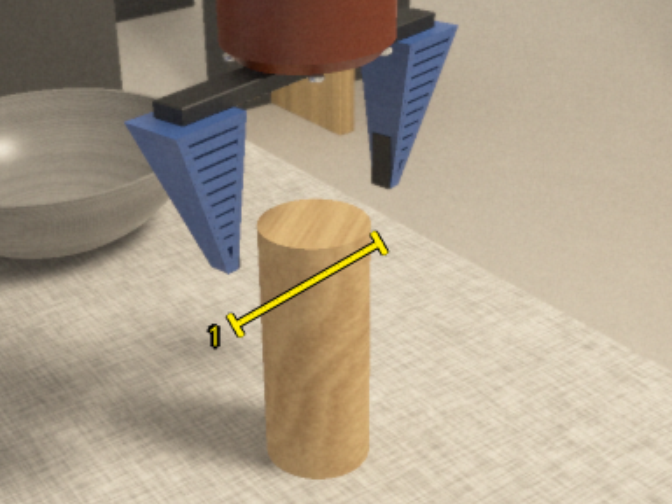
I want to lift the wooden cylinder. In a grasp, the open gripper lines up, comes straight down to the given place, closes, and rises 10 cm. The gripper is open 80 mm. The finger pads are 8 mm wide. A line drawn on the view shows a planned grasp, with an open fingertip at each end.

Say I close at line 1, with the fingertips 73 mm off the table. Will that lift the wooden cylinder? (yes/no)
yes
